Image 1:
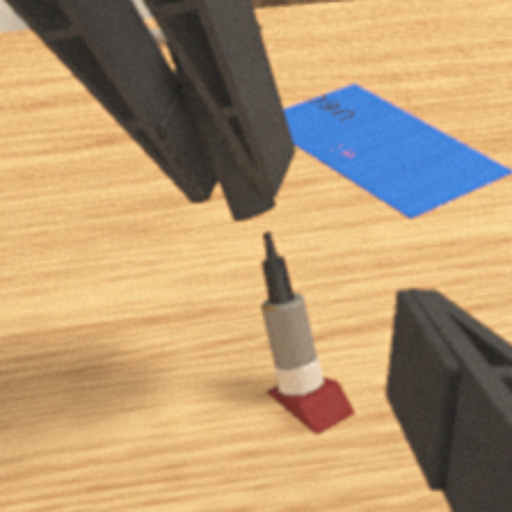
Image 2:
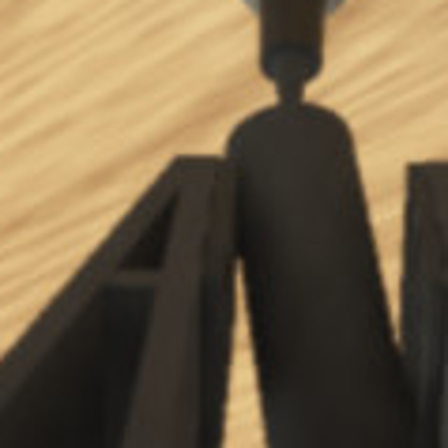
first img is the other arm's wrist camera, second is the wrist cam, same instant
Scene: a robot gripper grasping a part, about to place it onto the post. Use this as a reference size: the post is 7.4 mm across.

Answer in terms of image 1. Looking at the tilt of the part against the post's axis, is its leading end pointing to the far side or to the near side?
near side
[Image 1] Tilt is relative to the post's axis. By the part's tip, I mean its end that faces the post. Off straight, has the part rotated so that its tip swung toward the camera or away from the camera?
Toward the camera
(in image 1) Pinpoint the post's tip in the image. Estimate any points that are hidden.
(266, 232)
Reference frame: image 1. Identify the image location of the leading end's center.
(255, 213)
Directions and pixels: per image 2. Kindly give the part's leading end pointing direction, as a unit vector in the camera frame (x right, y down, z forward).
[-0.14, -0.73, 0.67]
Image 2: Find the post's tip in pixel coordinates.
(289, 120)
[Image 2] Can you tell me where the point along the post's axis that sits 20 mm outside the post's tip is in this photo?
(284, 278)
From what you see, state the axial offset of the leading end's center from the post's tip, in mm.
6.8
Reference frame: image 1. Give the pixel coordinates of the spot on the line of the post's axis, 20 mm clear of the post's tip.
(250, 161)
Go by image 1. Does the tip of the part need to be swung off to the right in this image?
No.
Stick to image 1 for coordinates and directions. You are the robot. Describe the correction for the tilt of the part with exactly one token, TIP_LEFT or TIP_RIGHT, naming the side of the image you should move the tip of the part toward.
TIP_LEFT
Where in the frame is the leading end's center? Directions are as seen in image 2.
(288, 146)
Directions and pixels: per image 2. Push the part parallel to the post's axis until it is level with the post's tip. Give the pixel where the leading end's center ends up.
(289, 95)
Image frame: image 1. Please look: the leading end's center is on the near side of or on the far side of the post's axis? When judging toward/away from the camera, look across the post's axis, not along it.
near side
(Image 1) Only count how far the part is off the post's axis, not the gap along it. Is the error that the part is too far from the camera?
No
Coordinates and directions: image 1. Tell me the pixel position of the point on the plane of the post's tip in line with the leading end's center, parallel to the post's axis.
(260, 236)
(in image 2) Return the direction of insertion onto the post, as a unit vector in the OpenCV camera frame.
[0.01, -0.74, 0.67]
